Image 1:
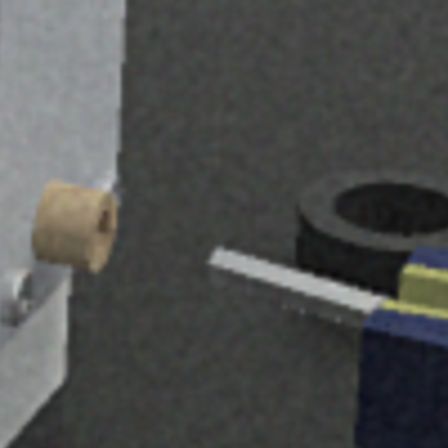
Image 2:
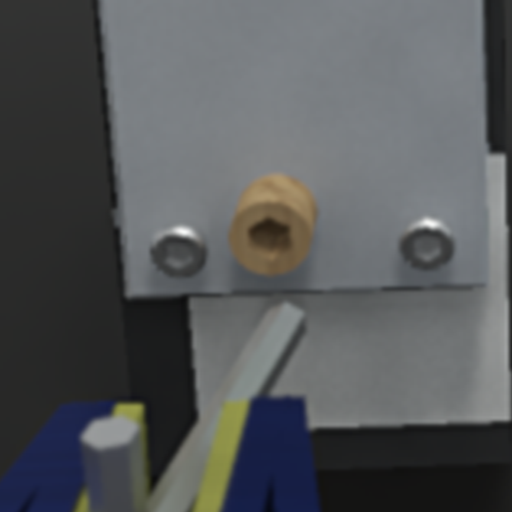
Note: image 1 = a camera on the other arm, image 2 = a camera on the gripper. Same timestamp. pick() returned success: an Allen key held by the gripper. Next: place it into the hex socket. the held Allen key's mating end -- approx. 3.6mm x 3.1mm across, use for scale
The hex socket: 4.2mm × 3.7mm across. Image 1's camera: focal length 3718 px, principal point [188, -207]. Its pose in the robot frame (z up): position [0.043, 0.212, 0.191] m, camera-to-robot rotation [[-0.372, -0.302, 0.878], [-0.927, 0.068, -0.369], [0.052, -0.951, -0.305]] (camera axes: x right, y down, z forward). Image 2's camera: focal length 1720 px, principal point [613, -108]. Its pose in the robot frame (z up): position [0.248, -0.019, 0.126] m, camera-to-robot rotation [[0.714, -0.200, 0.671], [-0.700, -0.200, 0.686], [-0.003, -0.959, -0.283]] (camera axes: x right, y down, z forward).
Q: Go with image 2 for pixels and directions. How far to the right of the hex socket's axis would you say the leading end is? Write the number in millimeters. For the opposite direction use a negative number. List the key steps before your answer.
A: Leading end at [288, 319], hex socket at [269, 238]
Gap along the axis ≈ 9.8 mm
Pushed straight in, it lands at [301, 262]
Its miss has a component of 36.7 px to the right
Scale that way ≈ 11.46 px/mm
Offset = 36.7 / 11.46 = 3.2 mm
Answer: 3.2
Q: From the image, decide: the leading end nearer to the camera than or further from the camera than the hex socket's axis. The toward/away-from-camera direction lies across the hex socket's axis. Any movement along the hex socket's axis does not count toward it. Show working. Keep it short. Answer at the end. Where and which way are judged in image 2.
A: Image 2: leading end at [288, 319], hex socket at [269, 238]
Image 1: leading end at [215, 265], hex socket at [102, 231]
Let g be the gap along the axis, d the offset away from image 2's camera, and s the offset to the right in image 2
s ≈ 3.2 mm
In image 2 it looks 6.0 mm out along the axis: 0.48 g + 0.88 d - 0.02 s = 6.0
In image 1 it looks 10.4 mm out along the axis: 0.95 g + 0.05 d + 0.3 s = 10.4
Solving: g = 9.9 mm, d = 1.5 mm
Answer: Further
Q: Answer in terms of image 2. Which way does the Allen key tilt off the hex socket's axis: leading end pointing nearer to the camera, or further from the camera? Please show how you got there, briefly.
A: Leading end at [288, 319]
20 mm back along its center line: [199, 465]
If it were straight, that would be at [254, 464]
The difference has a component of 14.9 px further from the camera
At about 12.1 px/mm, that's 14.9 / 12.1 = 1.2 mm
Its back end leans asin(1.2 / 20) = 3° that way, so its leading end points nearer to the camera
Answer: Nearer
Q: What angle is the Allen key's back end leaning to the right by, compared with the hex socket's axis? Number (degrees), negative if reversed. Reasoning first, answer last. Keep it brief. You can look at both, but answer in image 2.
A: Leading end at [288, 319]
20 mm back along its center line: [199, 465]
If it were straight, that would be at [254, 464]
The difference has a component of 53.0 px to the left
At about 14.07 px/mm, that's 53.0 / 14.07 = 3.8 mm
Its back end leans asin(3.8 / 20) = 11° that way, so its leading end points to the right
Answer: -11
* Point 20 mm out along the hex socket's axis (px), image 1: [318, 273]
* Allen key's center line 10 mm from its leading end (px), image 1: [314, 295]
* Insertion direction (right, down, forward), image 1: [-0.94, -0.15, 0.30]
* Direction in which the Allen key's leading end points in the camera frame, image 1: [-0.86, -0.20, 0.47]
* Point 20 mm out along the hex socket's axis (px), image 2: [235, 362]
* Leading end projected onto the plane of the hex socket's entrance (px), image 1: [111, 245]
